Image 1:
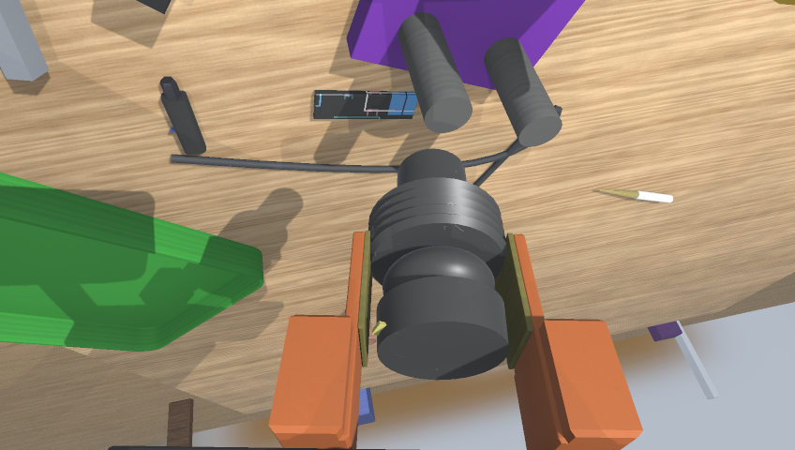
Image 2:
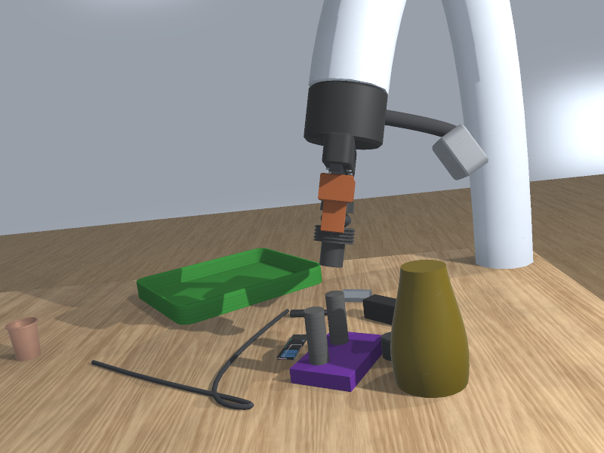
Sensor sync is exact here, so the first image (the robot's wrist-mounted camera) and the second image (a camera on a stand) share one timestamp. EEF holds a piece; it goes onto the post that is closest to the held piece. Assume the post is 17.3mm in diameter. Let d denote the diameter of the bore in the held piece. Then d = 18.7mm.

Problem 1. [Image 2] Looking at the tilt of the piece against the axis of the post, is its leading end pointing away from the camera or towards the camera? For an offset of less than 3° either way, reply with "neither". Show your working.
If it were straight, the piece would be seen about 74° from end-on
It's seen about 85° from end-on
Its tail end leans 85 - 74 = 11° away from the camera, so its leading end points towards the camera
So: Towards

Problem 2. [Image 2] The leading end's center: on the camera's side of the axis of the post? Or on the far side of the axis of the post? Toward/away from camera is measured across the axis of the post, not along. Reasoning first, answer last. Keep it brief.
Image 2: leading end at (330, 266), post at (334, 293)
Image 1: leading end at (431, 175), post at (448, 115)
Let g be the gap along the axis, d the offset away from image 2's camera, and s the offset to the right in image 2
s ≈ -0.6 mm
In image 2 it looks 25.5 mm out along the axis: 0.95 g + 0.32 d = 25.5
In image 1 it looks -11.5 mm across the axis (right is positive): -0.96 d + 0.27 s = -11.5
Solving: g = 22.9 mm, d = 11.8 mm
So: Far side

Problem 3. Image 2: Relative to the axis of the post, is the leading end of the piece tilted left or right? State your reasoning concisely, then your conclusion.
Leading end at (330, 266)
30 mm back along its center line: (334, 233)
If it were straight, that would be at (327, 234)
The difference has a component of 6.8 px right
At about 1.09 px/mm, that's 6.8 / 1.09 = 6.2 mm
Its tail end leans asin(6.2 / 30) = 12° that way, so its leading end points left
So: Left
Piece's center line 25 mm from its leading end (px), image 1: (434, 233)
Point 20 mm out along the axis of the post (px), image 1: (464, 159)
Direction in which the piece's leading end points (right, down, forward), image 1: [0.01, -0.75, 0.66]
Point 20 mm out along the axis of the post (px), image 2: (332, 272)
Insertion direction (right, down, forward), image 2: [0.11, 0.98, 0.19]
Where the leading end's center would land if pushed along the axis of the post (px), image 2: (333, 289)
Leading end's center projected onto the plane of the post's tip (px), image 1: (415, 123)
